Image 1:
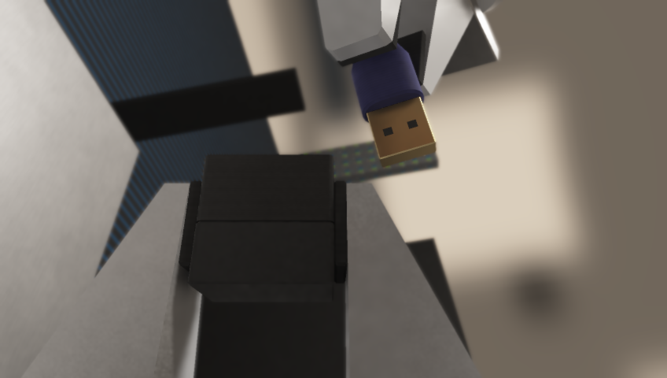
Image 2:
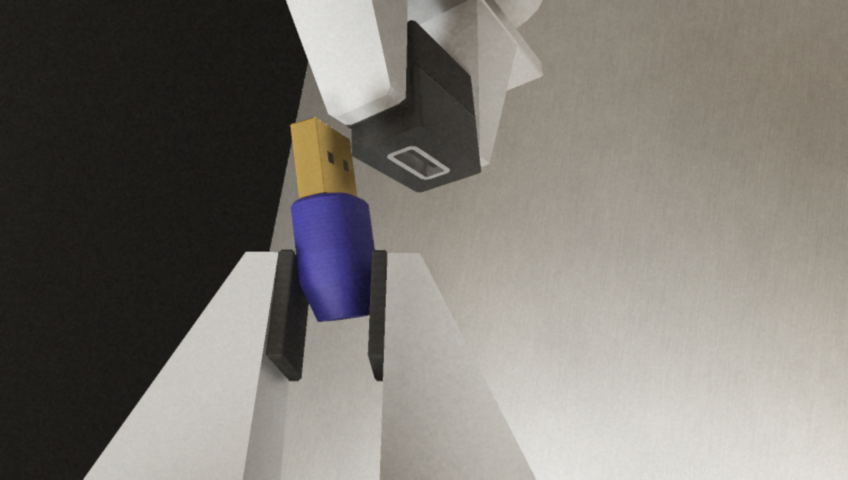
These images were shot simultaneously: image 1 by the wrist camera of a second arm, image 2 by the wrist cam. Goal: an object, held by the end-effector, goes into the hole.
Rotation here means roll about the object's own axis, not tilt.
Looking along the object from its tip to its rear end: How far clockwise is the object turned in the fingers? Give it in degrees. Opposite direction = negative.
19.0
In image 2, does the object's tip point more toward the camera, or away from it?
Away
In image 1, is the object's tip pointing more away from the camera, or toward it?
Toward
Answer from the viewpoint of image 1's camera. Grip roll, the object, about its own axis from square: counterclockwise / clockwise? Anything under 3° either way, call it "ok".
Clockwise
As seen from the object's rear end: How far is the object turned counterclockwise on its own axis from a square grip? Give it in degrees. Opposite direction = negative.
19.0
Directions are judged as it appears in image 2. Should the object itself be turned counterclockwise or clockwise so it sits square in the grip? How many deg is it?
19.0° clockwise
